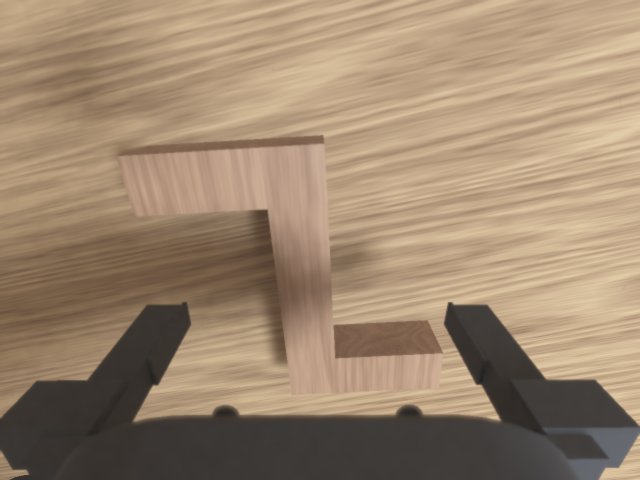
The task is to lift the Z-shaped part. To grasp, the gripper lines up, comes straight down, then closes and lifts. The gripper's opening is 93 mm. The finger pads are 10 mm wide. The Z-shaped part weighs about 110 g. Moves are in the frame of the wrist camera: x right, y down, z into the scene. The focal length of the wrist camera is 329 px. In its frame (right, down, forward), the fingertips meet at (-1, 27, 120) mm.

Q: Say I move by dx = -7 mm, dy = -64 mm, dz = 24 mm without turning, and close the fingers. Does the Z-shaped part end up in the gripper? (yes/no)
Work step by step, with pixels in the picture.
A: Open fingertips: (196, 153) and (409, 153)
Their height above the table: 14 mm
Way in: a finger hits the Z-shaped part at (184, 170).
Answer: no
